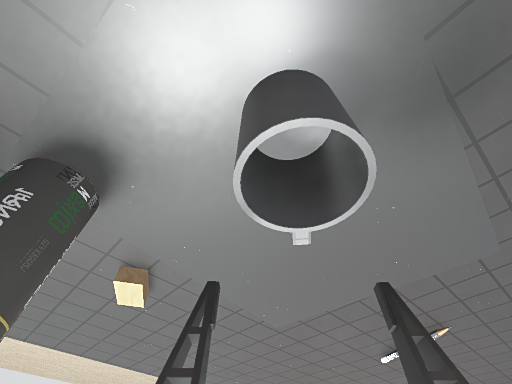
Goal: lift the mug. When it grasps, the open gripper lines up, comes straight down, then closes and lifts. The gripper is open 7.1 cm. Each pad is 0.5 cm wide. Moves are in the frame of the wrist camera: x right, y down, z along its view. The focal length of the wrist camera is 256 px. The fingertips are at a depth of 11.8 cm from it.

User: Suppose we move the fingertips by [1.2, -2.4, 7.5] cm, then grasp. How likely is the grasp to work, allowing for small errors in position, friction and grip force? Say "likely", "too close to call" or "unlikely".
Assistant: likely
